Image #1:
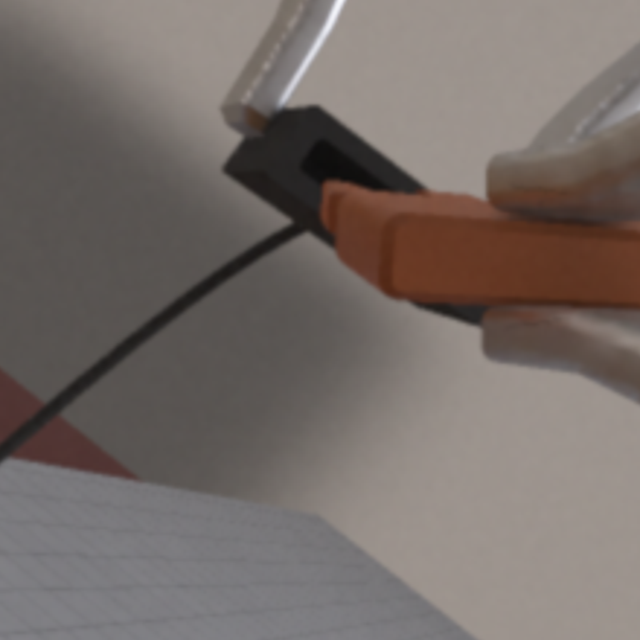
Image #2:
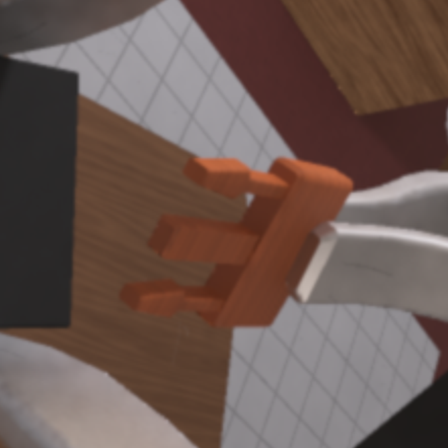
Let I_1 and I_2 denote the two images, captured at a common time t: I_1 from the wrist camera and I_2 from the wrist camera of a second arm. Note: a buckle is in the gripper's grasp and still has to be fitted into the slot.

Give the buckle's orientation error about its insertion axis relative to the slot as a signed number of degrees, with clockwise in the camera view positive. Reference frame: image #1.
-32°

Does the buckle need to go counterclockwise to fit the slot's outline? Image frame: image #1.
No

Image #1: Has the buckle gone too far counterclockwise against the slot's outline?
Yes

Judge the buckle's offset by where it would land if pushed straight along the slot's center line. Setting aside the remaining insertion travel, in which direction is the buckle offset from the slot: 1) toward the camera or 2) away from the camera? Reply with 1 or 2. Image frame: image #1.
1

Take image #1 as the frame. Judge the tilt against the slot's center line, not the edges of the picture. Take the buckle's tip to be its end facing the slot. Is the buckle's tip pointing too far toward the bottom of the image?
No

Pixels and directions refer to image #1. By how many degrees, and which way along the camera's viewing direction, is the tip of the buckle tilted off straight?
3° away from the camera

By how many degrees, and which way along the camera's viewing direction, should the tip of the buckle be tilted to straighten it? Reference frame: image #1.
3° toward the camera

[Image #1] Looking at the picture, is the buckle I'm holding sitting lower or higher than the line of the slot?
higher

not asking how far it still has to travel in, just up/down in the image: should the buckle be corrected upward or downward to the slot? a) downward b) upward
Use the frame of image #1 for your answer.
a

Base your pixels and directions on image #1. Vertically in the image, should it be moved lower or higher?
Lower
